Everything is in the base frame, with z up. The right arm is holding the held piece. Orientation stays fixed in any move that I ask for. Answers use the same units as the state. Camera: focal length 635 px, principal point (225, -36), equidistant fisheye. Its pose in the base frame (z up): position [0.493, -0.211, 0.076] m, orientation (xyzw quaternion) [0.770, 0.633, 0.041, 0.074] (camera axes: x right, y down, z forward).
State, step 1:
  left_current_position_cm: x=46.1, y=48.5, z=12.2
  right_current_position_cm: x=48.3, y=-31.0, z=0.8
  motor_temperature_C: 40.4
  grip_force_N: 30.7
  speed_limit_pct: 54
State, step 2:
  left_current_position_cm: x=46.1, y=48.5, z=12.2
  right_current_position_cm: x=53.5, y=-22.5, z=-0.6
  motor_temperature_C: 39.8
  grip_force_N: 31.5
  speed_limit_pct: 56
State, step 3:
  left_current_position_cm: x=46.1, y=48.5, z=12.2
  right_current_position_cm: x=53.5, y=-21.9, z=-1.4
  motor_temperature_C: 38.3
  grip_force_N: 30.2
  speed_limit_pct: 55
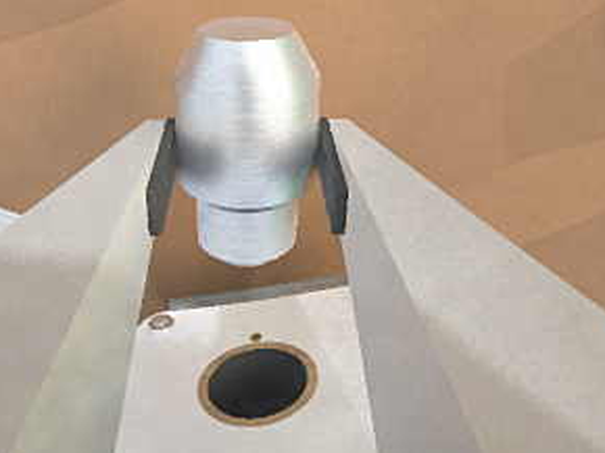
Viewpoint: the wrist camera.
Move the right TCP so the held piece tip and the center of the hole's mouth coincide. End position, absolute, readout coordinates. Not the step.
x=55.4, y=-22.1, z=-0.1
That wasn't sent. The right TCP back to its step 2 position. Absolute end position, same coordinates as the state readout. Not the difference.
x=53.5, y=-22.5, z=-0.6
